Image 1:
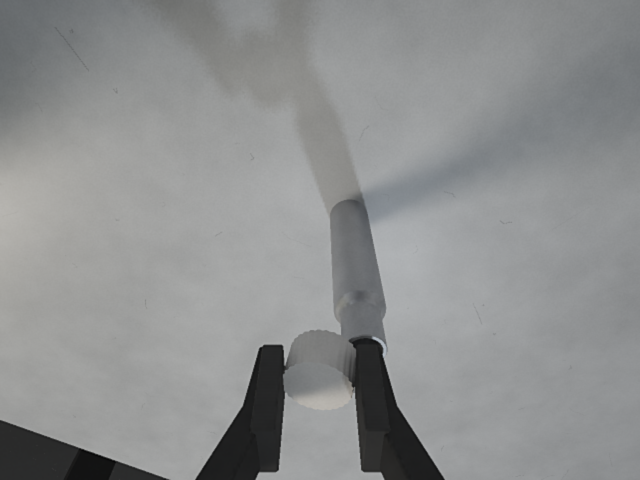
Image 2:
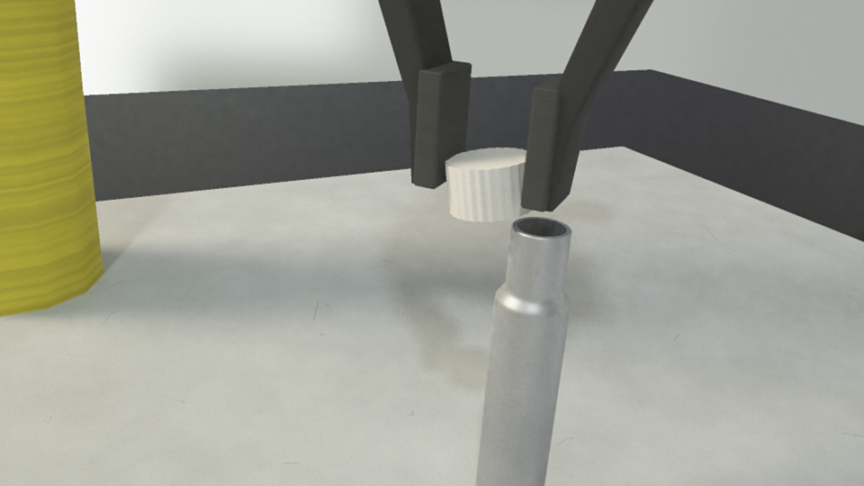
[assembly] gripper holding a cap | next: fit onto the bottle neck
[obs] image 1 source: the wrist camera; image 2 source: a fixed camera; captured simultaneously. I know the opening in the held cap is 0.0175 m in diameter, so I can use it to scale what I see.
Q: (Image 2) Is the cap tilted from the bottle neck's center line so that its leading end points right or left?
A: right
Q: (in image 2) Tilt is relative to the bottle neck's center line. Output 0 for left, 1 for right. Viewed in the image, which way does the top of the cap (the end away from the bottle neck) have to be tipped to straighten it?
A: 1
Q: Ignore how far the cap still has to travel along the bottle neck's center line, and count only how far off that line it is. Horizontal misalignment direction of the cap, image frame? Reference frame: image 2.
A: left
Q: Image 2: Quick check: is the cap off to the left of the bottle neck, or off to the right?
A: It's off to the left.
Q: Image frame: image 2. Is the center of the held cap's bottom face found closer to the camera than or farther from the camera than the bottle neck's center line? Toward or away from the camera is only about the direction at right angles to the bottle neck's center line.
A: farther
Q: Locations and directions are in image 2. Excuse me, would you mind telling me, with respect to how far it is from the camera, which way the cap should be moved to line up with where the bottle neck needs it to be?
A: Nearer the camera
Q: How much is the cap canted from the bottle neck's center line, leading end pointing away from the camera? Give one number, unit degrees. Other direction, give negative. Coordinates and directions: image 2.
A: -2
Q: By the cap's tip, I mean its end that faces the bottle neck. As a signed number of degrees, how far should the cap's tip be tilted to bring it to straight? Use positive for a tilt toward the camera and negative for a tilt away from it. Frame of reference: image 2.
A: -2°
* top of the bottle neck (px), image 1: (364,351)
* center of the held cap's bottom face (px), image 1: (323,354)
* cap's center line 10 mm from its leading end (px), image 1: (318,377)
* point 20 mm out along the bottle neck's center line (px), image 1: (370,400)
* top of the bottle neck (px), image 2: (541,227)
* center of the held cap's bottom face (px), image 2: (492,207)
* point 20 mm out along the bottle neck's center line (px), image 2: (550,153)
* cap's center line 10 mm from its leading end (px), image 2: (489,171)
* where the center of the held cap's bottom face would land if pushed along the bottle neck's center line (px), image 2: (491,215)
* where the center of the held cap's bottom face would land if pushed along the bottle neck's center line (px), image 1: (323,349)
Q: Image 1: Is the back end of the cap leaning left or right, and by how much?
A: Left, 10°
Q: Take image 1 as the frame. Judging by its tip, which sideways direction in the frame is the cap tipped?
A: Right
